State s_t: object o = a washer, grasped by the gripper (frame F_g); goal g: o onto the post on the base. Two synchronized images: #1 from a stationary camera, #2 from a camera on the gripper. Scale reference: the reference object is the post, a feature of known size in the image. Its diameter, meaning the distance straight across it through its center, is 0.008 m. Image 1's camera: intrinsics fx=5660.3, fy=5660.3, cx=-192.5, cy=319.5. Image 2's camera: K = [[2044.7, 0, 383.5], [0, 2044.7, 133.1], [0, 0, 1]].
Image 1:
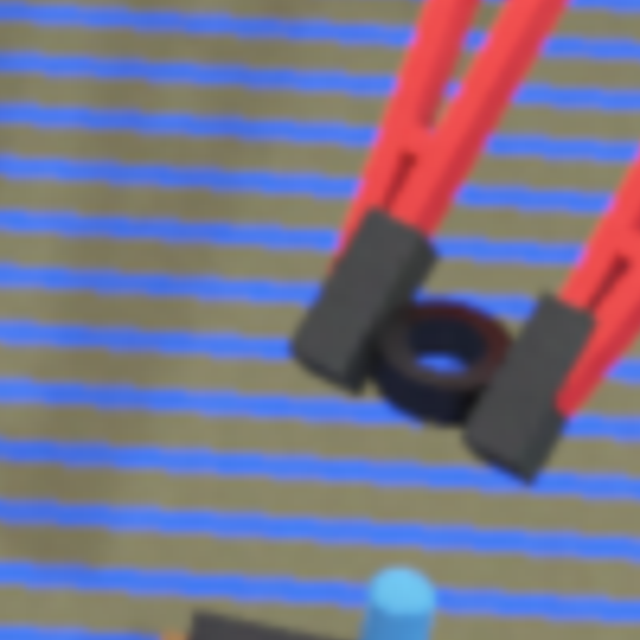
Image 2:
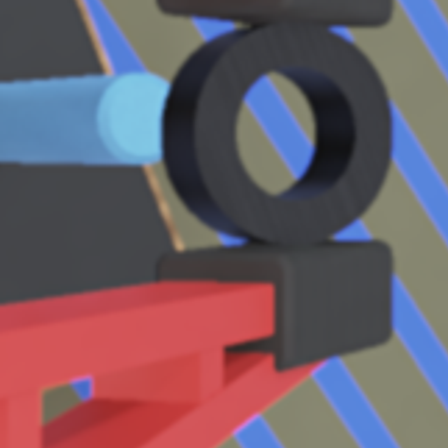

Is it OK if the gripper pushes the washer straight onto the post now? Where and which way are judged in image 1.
No. Shift the washer 0.004 m towards the camera. Then slide it straight on.

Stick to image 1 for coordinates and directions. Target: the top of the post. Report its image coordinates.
(403, 588)

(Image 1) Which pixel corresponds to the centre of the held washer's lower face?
(439, 384)

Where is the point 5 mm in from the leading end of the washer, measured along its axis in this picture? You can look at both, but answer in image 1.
(445, 351)

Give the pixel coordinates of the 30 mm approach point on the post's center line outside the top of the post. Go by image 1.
(436, 397)

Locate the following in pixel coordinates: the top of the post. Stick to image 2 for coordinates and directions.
(144, 118)

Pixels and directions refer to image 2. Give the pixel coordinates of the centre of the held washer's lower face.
(257, 133)

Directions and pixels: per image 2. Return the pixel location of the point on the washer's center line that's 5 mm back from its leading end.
(288, 133)

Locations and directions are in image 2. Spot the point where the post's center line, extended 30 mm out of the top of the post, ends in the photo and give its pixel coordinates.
(302, 114)

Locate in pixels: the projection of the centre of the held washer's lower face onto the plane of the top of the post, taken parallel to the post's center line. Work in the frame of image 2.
(109, 135)

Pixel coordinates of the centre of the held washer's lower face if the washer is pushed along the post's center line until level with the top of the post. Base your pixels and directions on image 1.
(407, 568)
